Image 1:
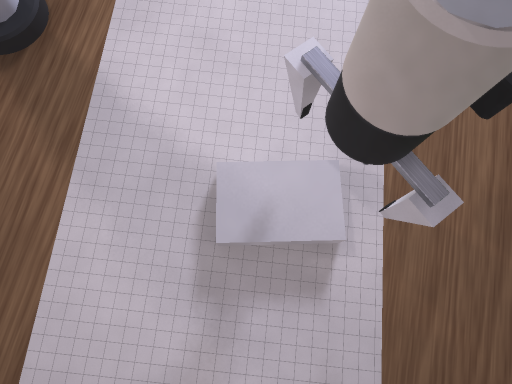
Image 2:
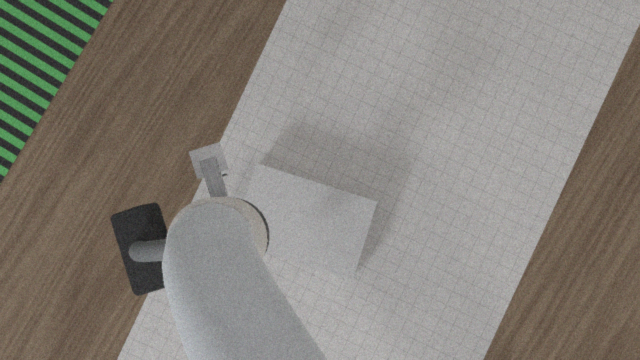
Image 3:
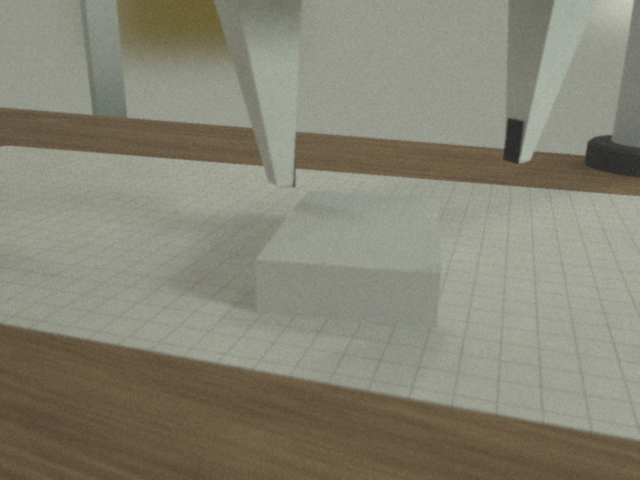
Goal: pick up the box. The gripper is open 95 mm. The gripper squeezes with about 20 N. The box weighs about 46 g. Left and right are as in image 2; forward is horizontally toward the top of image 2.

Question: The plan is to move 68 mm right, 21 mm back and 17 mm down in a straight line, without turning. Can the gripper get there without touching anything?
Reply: Yes
